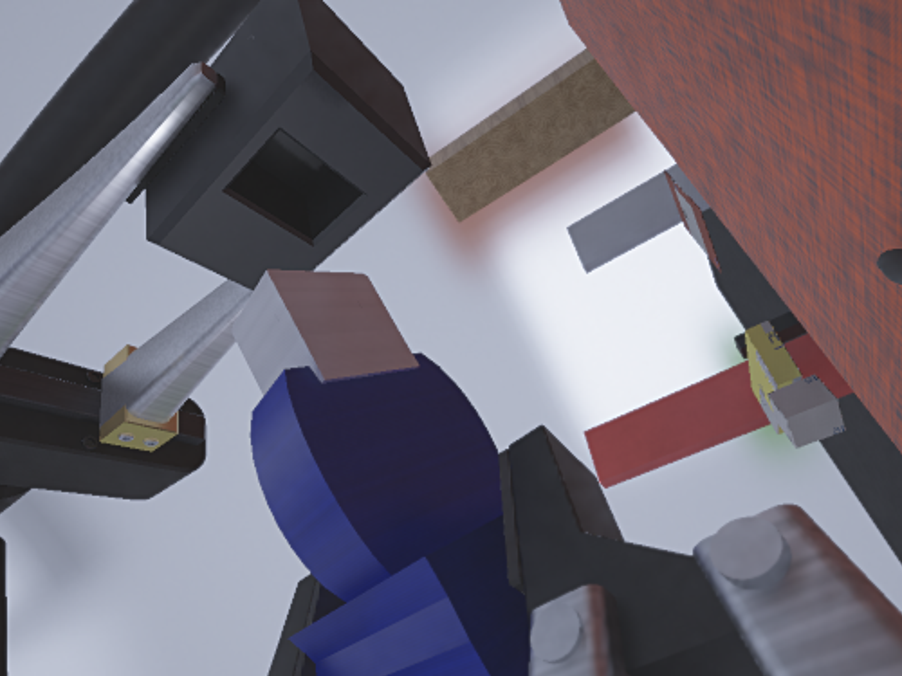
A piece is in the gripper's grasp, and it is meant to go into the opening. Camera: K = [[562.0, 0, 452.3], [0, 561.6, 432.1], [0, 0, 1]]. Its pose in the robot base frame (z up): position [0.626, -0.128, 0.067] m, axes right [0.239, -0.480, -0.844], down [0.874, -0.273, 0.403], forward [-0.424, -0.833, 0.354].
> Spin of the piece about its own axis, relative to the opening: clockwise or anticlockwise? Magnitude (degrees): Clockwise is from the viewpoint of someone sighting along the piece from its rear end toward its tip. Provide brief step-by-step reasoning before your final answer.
Across its tip, its midline runs from (248, 298) to (342, 298)
Matched to the opening, that would run from (255, 289) to (335, 305)
So it's rolled about 13° anticlockwise
=> Anticlockwise, 13 deg
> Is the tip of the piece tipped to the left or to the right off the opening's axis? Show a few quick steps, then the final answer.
Tip at (299, 298)
50 mm back along its center line: (464, 603)
If it were straight, that would be at (361, 643)
The difference has a component of 113.9 px to the right
At about 8.29 px/mm, that's 113.9 / 8.29 = 13.7 mm
Its rear end leans asin(13.7 / 50) = 16° that way, so its tip points to the left
=> Left
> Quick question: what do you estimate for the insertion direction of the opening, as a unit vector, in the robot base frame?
[-1.00, 0.00, 0.02]
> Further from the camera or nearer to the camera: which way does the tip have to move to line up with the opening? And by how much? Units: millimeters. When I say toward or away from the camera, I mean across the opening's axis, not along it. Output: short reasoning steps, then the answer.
Tip at (299, 298), opening at (298, 193)
Gap along the axis ≈ 34.6 mm
Pushed straight in, it lands at (272, 148)
Its miss has a component of 48.0 px nearer to the camera
Scale that way ≈ 4.84 px/mm
Offset = 48.0 / 4.84 = 9.9 mm
=> Further, 9.9 mm
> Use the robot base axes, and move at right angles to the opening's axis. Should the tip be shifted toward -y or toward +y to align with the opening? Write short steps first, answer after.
Move to the right ≈ 3.1 mm, along [-0.01, -0.58, -0.81]
Move further from the camera ≈ 9.9 mm, along [0.01, -0.81, 0.58]
y: 3.1 × -0.58 + 9.9 × -0.81 = -9.8 mm
=> -y
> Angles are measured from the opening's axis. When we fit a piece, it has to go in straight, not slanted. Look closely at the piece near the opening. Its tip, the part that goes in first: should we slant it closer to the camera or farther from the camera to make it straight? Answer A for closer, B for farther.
B
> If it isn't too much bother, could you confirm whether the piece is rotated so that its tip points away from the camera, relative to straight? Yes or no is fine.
No
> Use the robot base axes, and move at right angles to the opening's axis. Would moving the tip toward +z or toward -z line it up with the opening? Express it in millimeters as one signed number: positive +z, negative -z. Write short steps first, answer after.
Move to the right ≈ 3.1 mm, along [-0.01, -0.58, -0.81]
Move further from the camera ≈ 9.9 mm, along [0.01, -0.81, 0.58]
z: 3.1 × -0.81 + 9.9 × 0.58 = 3.2 mm
=> 3.2
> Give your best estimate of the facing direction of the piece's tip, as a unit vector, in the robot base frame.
[-0.94, 0.31, 0.13]
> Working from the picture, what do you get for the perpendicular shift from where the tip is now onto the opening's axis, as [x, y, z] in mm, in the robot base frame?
[0.1, -9.9, 3.2]
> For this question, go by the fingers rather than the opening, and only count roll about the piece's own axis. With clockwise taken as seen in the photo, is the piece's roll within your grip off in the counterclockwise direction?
Yes
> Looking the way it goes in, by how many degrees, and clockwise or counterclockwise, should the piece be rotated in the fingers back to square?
It should be rotated 13° clockwise back to square.
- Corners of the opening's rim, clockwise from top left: (280, 133), (363, 196), (313, 242), (228, 190)
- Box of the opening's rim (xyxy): [228, 133, 363, 242]
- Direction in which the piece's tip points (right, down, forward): [-0.49, -0.85, 0.19]
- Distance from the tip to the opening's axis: 10.4 mm
